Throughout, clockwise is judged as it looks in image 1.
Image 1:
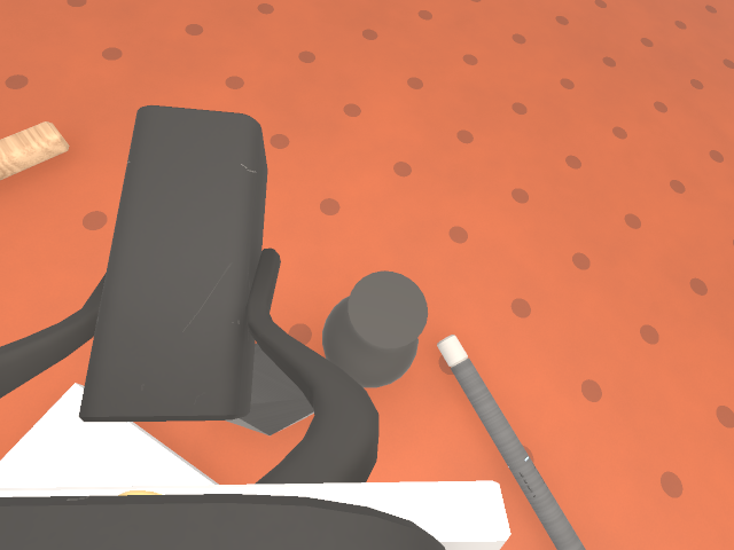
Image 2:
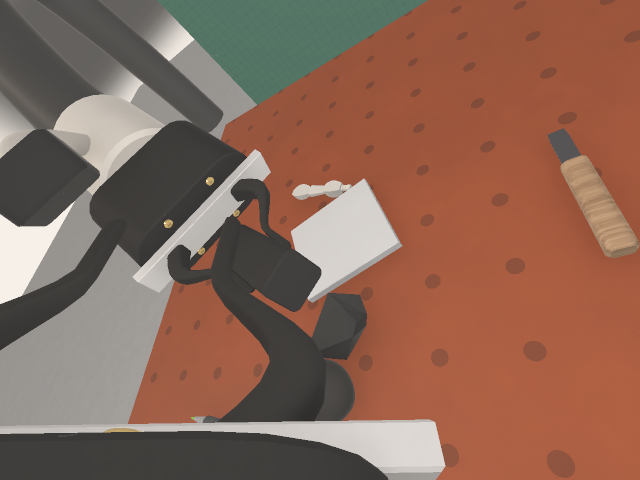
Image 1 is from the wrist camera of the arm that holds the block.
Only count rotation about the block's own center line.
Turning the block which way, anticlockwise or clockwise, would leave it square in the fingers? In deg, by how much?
anticlockwise, 9°
